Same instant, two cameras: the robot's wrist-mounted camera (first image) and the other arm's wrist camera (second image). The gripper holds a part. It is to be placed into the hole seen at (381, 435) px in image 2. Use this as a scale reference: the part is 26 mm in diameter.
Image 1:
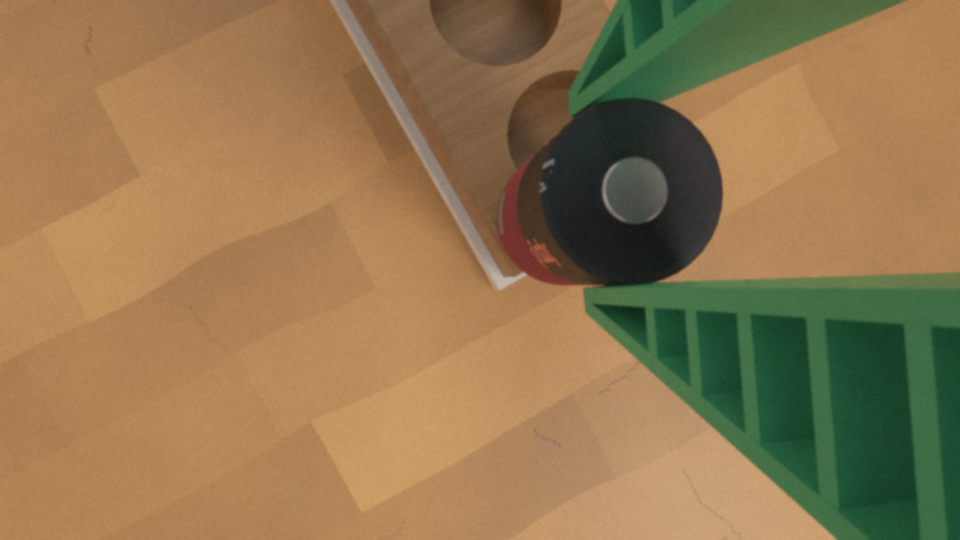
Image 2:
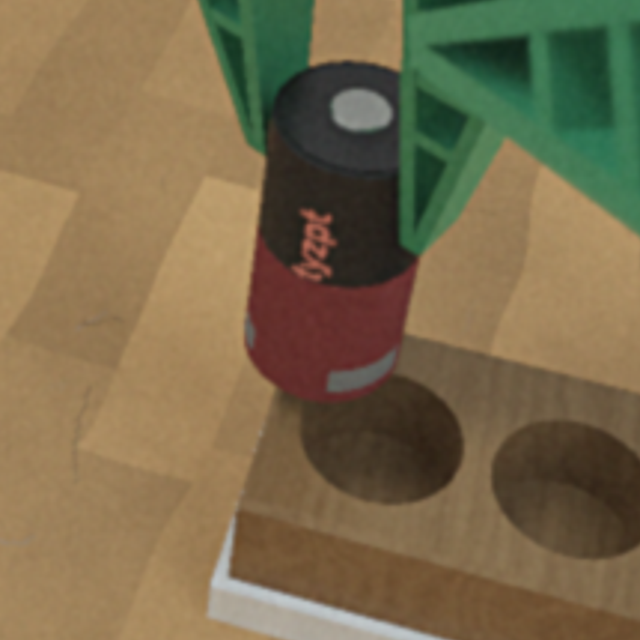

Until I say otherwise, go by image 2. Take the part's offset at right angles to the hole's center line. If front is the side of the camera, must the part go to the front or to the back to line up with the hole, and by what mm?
To the front, 12 mm.

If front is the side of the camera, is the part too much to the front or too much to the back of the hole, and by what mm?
Too much to the back, 12 mm.

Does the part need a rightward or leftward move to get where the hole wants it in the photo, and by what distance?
Rightward, 13 mm

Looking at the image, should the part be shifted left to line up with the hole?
No
